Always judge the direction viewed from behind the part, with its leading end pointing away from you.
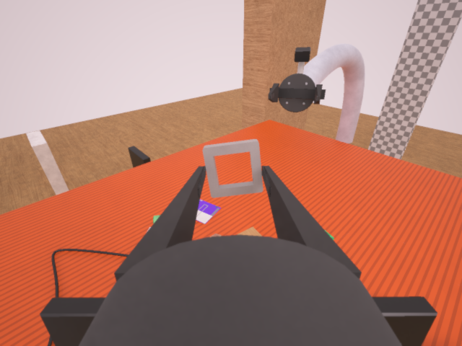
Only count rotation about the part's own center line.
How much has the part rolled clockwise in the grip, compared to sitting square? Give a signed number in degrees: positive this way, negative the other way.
-7
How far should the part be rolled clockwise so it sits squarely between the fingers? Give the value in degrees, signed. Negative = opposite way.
+7
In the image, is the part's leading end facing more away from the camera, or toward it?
Away
